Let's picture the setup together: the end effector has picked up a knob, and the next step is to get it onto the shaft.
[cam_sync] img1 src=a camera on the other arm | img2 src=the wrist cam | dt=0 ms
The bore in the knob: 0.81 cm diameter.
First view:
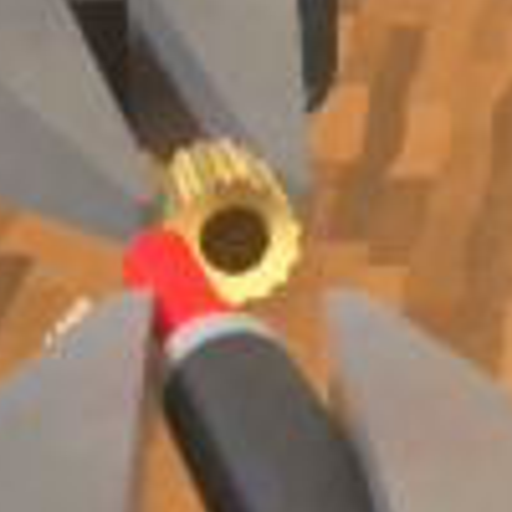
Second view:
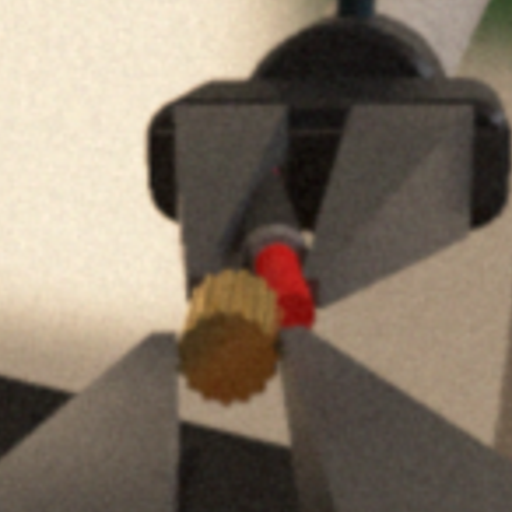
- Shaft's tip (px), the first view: (157, 261)
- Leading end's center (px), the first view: (234, 241)
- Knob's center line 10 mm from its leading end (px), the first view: (223, 216)
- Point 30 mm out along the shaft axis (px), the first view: (112, 181)
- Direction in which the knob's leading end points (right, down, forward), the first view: [0.12, 0.30, -0.95]
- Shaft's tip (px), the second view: (291, 316)
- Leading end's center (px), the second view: (234, 313)
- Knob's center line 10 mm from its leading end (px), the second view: (230, 337)
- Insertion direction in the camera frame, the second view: [-0.03, -0.29, 0.96]
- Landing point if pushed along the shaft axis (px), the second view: (234, 310)
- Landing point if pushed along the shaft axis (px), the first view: (237, 245)

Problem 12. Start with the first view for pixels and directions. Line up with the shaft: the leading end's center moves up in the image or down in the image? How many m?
0.001 m down

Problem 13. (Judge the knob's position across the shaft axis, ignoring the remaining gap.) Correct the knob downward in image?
Yes

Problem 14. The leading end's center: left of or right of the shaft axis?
Right

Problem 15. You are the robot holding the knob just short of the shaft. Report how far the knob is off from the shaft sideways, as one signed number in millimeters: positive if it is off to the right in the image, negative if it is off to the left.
+9 mm

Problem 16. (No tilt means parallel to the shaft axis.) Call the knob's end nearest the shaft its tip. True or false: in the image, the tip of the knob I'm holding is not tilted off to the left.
False

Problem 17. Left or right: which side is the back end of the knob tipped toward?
Right
